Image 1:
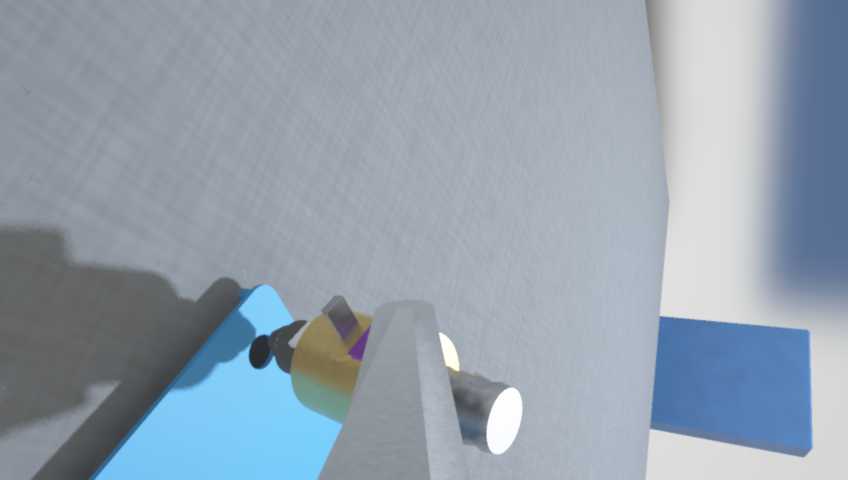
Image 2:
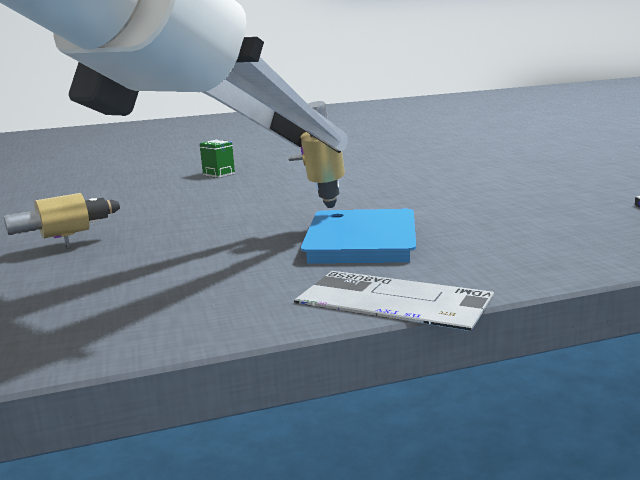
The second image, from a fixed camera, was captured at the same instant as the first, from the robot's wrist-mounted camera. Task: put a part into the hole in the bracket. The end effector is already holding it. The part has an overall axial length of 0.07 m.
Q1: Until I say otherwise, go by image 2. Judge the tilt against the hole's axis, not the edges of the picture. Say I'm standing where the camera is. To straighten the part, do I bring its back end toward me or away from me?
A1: Away

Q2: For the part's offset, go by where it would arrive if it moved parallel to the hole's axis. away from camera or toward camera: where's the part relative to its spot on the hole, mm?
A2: away from camera, 2.5 mm

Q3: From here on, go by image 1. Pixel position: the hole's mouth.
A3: x=261, y=351

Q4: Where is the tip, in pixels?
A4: x=276, y=339

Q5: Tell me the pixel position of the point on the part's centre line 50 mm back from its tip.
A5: x=420, y=390

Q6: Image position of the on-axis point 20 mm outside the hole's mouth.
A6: x=319, y=362

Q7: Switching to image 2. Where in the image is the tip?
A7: x=330, y=206

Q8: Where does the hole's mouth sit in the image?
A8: x=336, y=215

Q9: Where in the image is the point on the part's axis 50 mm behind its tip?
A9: x=320, y=135

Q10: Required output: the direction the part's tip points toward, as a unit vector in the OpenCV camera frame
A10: [0.14, 0.87, 0.47]

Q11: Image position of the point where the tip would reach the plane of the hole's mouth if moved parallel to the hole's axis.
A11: x=331, y=214

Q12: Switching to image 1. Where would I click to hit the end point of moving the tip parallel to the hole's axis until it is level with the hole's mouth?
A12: x=259, y=336
